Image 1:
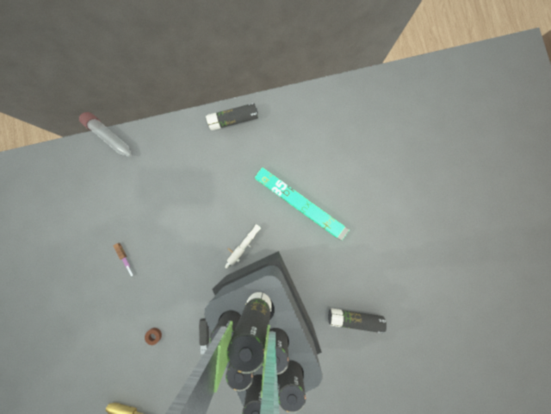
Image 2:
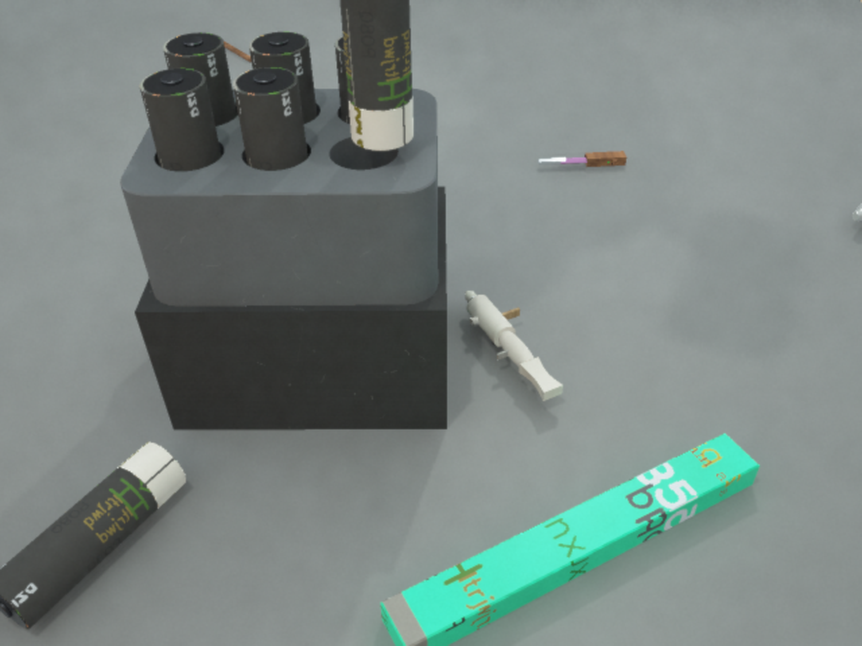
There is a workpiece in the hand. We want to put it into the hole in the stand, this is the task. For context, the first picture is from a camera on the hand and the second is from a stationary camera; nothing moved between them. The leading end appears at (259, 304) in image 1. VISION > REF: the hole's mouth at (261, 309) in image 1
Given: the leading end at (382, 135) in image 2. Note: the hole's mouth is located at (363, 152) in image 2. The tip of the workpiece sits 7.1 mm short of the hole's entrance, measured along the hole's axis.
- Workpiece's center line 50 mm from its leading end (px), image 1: (251, 334)
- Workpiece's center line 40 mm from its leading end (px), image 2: (375, 18)
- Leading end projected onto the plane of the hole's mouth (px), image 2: (383, 154)
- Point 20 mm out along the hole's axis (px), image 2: (359, 98)
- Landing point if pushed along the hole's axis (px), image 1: (259, 301)

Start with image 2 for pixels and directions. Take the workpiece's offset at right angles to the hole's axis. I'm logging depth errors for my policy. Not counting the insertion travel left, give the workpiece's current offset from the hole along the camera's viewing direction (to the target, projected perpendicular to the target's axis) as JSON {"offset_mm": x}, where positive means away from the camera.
{"offset_mm": -2.3}
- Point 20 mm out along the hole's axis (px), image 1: (259, 319)

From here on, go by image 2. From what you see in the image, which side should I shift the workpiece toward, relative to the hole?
The left

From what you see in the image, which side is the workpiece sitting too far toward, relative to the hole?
The right
